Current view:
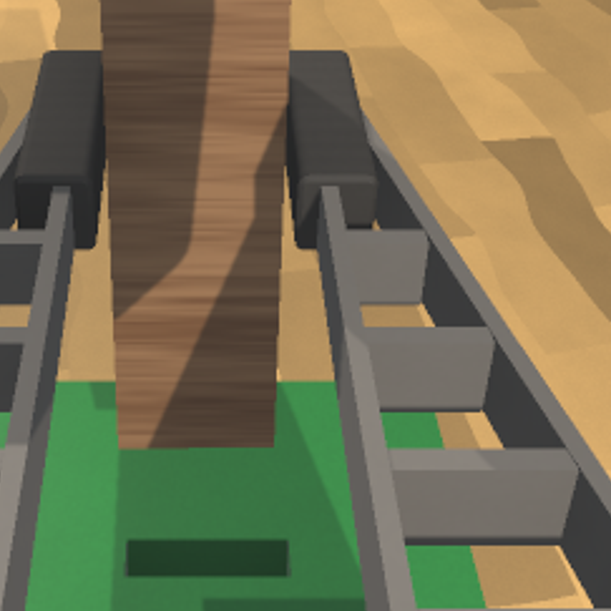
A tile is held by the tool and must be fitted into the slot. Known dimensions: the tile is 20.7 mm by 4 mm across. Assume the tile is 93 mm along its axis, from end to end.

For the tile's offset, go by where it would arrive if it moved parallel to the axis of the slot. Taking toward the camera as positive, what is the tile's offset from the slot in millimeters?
-8 mm
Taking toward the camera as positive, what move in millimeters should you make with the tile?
8 mm
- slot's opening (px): (207, 557)
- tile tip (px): (196, 436)
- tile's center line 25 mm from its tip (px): (195, 290)
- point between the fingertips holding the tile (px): (195, 82)
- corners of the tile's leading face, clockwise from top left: (120, 423), (272, 423), (274, 449), (118, 449)
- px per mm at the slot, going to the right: 7.6
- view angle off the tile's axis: 40 degrees
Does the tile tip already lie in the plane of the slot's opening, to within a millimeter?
no
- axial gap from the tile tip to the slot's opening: 1.3 cm
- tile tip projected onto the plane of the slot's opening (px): (196, 503)
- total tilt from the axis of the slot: 0 degrees
